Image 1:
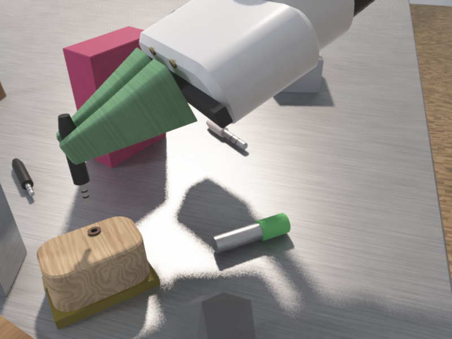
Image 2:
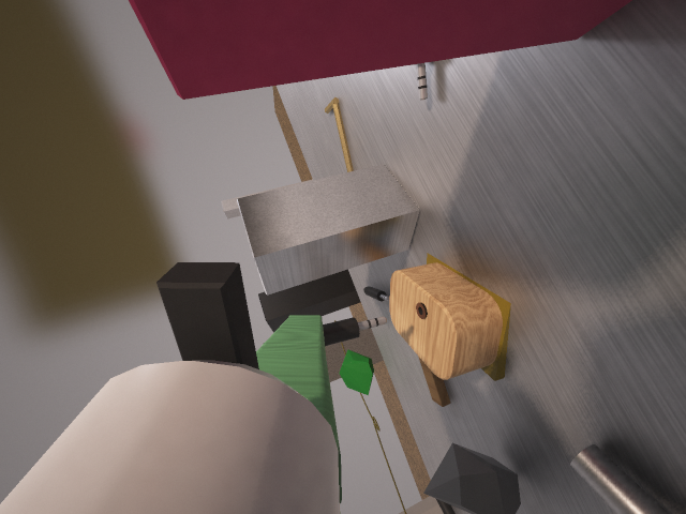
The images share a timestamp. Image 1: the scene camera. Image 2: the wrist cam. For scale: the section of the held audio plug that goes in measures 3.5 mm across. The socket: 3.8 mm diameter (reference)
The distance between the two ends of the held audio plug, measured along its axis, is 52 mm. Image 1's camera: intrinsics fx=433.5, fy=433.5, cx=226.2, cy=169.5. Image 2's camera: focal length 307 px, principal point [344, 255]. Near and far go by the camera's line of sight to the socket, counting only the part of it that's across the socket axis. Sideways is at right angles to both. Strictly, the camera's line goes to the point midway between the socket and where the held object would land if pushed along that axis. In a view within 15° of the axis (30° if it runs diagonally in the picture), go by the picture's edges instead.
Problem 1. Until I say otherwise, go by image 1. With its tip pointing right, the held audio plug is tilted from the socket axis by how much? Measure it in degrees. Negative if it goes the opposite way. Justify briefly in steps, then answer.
Tip at [87, 203]
50 mm back along its center line: [64, 119]
If it were straight, that would be at [64, 119]
The difference has a component of 0.0 px right
At about 2.11 px/mm, that's 0.0 / 2.11 = 0.0 mm
Its rear end leans asin(0.0 / 50) = 0° that way
=> 0
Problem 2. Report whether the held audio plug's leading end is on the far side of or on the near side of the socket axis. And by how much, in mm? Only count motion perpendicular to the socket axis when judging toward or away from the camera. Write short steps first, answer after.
Image 1: tip at [87, 203], socket at [94, 230]
Image 2: tip at [385, 319], socket at [420, 310]
Let g be the gap along the axis, d the offset away from image 1's camera, and s the offset to the right in image 1
s ≈ 0.5 mm
In image 1 it looks 15.6 mm out along the axis: 0.84 g + 0.55 d = 15.6
In image 2 it looks 15.6 mm out along the axis: 0.87 g - 0.34 d - 0.34 s = 15.6
Solving: g = 18.3 mm, d = 0.4 mm
=> Far side, 0.4 mm
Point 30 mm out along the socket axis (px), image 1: [81, 185]
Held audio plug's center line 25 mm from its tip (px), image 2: [331, 333]
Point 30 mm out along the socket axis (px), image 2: [360, 326]
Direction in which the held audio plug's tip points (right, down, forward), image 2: [0.94, -0.16, 0.30]
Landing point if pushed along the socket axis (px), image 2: [421, 310]
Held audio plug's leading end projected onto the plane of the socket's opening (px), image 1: [94, 229]
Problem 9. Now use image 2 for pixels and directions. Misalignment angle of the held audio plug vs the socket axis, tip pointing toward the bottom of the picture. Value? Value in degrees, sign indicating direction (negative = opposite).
0
